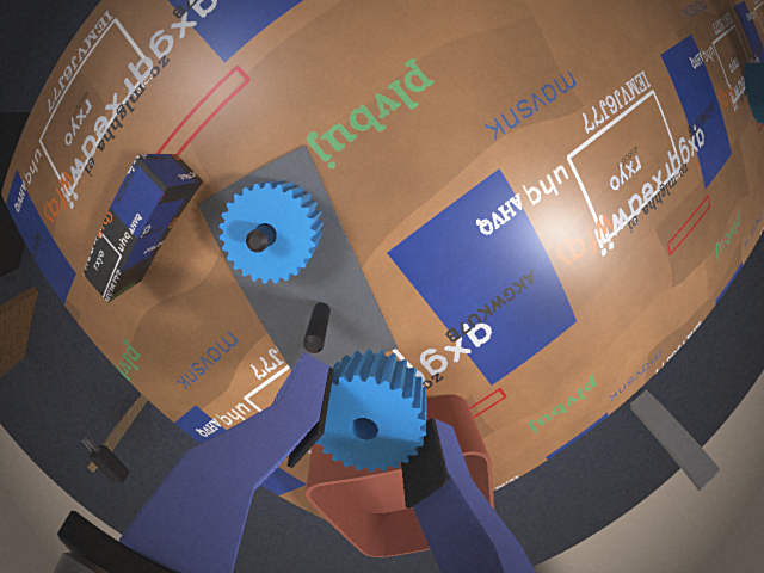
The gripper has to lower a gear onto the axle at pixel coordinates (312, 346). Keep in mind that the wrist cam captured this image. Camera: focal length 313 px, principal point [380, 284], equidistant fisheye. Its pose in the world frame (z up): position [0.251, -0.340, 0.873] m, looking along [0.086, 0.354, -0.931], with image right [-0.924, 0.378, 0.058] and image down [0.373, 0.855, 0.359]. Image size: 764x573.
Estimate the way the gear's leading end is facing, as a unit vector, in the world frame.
[-0.11, 0.25, -0.96]
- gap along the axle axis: 10.7 mm
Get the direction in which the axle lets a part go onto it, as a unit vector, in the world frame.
[0.00, 0.00, -1.00]
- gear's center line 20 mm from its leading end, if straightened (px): [377, 431]
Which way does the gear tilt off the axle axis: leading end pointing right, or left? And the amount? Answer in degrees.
right, 13°
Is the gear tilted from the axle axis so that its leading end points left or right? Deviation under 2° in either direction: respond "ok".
right
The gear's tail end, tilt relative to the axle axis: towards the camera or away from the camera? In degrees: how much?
towards, 10°
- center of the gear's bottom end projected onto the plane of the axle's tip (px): [373, 380]
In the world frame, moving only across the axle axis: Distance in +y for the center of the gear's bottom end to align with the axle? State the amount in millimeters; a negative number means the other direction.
-25.9
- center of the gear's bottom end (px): [375, 396]
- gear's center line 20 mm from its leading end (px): [366, 423]
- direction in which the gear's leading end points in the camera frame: [0.14, -0.17, 0.97]
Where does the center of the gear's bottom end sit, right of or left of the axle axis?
right
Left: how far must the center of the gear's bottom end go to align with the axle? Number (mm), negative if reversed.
26.8
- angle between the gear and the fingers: 14°
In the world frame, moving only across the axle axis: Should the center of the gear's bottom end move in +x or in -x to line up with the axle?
+x
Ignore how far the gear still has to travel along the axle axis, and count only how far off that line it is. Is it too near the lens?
No
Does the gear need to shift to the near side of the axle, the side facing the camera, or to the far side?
near
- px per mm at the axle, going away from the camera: 2.0
